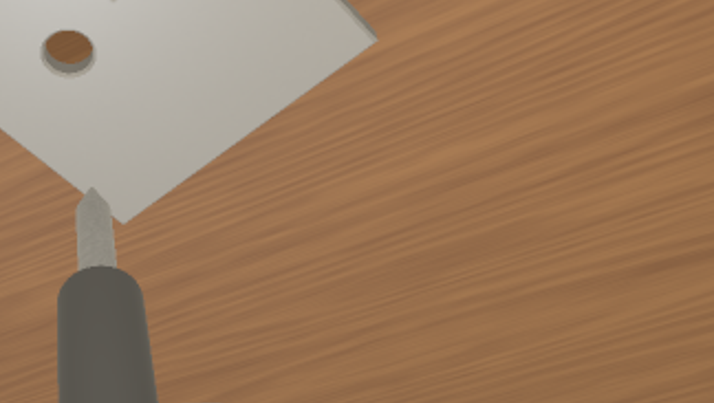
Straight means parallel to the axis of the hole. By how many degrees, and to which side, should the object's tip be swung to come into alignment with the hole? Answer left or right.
3.0 degrees, right

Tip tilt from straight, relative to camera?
14.6° away from the camera.

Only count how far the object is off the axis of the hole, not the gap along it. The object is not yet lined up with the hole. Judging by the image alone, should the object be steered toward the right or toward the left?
Toward the left

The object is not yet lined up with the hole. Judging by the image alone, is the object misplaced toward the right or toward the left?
Toward the right

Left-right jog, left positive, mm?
3.9 mm

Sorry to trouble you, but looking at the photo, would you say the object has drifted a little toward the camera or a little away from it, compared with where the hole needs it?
away

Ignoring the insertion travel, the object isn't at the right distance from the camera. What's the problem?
It's too far from the camera.

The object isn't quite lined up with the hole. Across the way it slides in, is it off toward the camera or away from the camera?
away
